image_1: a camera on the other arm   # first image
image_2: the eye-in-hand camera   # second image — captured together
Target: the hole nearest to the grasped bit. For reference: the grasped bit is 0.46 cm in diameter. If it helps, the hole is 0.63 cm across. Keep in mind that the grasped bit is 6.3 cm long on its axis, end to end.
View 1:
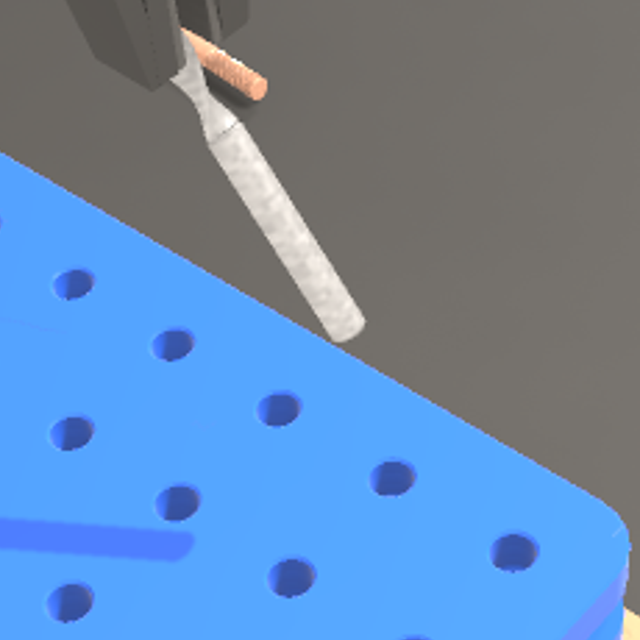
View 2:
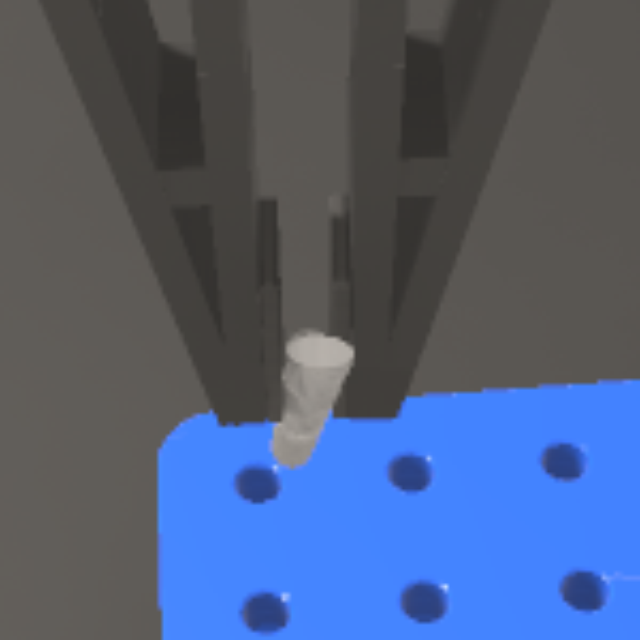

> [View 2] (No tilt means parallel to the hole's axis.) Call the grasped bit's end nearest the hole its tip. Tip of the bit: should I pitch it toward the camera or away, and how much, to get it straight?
Toward, 34.9°
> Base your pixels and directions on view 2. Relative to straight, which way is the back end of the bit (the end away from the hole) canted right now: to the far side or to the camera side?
Camera side
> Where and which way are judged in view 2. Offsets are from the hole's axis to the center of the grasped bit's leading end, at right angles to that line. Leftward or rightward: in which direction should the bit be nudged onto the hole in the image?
Leftward
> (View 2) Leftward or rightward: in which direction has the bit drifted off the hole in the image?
Rightward
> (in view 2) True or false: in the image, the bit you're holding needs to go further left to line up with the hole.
True
